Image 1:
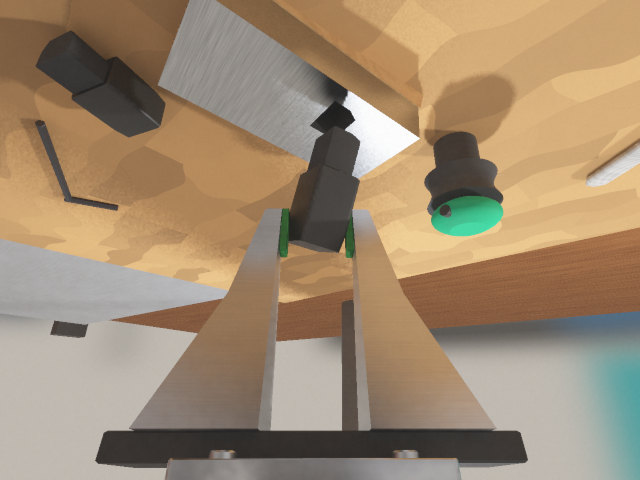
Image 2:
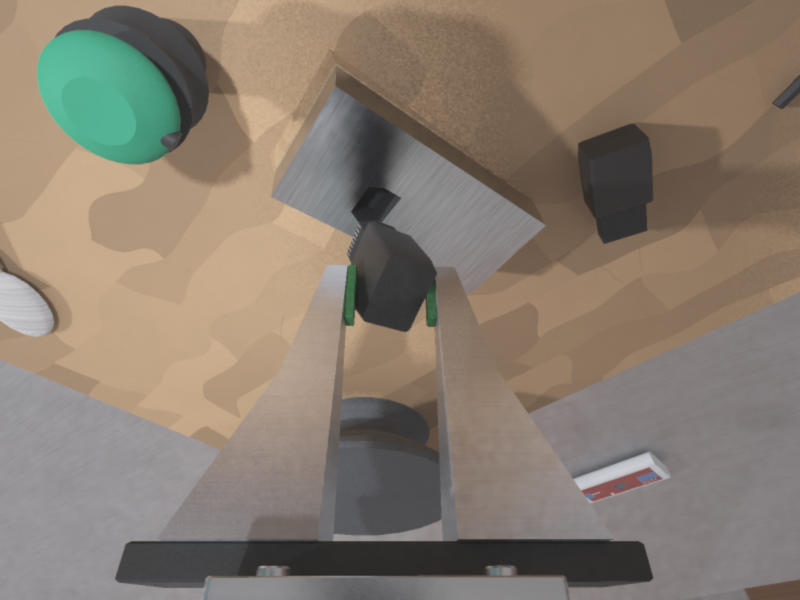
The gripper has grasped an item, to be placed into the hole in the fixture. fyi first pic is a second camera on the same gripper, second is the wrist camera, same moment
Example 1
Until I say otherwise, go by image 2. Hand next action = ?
Tilt the item's rear end 10° left and 18° away from the camera, pivoting on its tip. Turn it 8° clockwise, as seen from its rear end. Move the item 0.0027 m right and 0.0051 m towards the camera. Then slide it straight in.
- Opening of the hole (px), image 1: [334, 121]
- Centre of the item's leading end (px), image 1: [339, 138]
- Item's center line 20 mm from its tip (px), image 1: [324, 192]
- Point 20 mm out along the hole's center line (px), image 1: [330, 163]
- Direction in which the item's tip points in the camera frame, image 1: [0.26, -0.96, 0.13]
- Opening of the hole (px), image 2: [374, 207]
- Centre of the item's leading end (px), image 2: [368, 243]
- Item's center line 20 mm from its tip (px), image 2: [382, 266]
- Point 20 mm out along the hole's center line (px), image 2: [377, 244]
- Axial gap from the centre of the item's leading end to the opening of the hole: 0.0129 m
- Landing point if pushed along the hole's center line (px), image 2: [367, 220]
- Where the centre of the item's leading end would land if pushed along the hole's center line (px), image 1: [341, 111]

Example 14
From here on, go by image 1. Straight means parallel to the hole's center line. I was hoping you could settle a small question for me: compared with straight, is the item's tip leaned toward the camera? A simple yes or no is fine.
Yes

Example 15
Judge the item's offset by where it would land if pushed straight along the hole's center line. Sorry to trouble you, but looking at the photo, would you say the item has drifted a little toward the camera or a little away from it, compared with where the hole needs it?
toward

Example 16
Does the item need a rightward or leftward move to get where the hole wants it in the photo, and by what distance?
Leftward, 2.5 mm

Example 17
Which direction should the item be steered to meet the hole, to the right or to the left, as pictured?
It should be steered to the left.
